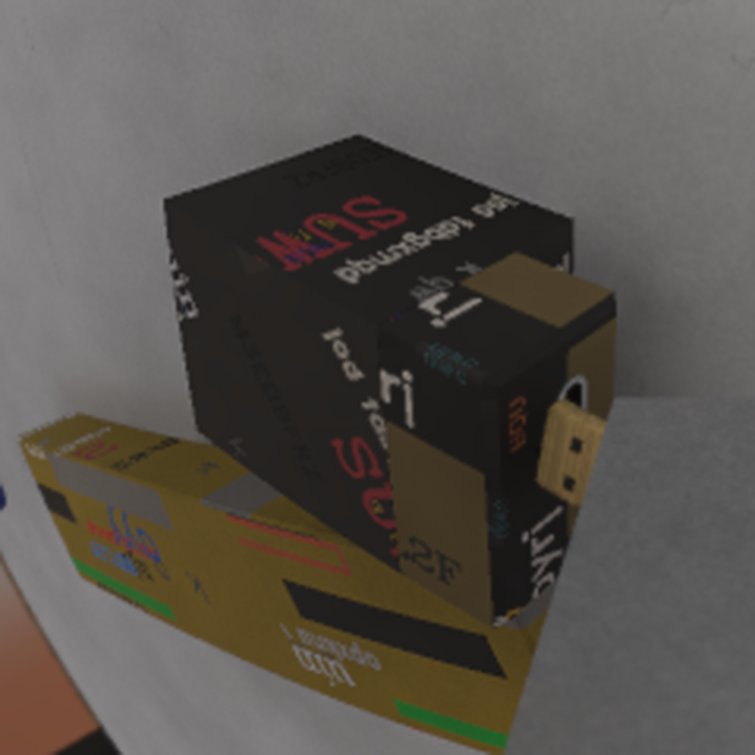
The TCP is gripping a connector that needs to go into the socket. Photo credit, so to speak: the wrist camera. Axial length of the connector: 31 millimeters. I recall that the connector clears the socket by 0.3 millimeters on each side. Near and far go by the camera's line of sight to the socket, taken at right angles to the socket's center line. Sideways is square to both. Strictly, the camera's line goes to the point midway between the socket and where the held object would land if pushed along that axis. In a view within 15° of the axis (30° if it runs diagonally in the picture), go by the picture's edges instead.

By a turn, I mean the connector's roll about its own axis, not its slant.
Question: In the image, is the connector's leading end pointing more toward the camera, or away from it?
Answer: away
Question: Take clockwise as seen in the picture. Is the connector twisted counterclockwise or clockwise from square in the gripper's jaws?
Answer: clockwise
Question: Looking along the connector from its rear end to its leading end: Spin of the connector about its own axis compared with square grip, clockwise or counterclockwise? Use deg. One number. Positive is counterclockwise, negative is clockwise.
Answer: -22.7
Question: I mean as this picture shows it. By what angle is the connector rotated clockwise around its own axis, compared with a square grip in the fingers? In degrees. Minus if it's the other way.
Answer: 22.7
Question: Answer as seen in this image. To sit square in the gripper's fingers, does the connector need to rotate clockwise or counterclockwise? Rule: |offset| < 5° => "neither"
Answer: counterclockwise
